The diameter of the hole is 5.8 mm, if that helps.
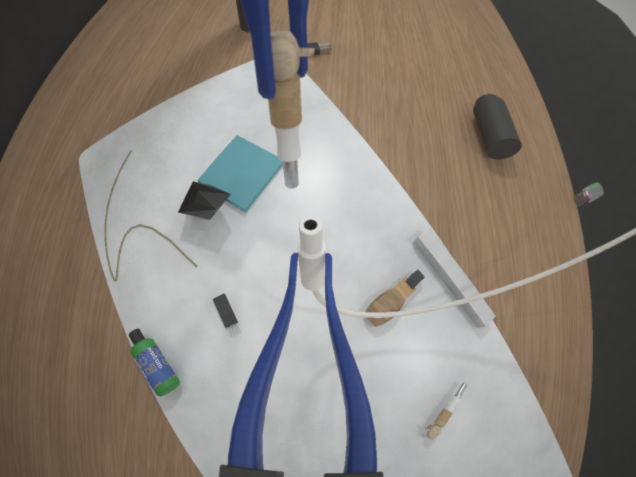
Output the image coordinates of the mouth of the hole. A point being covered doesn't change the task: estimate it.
[310, 224]
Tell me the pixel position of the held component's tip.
[292, 184]
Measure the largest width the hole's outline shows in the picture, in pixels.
14
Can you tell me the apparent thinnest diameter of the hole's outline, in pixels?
11
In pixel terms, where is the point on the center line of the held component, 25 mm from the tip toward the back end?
[286, 124]
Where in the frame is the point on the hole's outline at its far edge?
[310, 219]
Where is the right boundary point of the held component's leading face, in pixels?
[299, 183]
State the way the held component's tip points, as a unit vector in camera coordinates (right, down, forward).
[0.01, 0.60, 0.80]
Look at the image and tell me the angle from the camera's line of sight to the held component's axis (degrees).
47.4
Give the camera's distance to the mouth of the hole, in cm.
12.8 cm
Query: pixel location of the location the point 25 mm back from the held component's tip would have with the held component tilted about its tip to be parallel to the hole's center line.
[286, 124]
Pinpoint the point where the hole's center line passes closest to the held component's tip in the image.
[308, 183]
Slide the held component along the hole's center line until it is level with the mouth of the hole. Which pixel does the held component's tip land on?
[296, 225]
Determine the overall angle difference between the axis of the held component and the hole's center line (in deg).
0.0
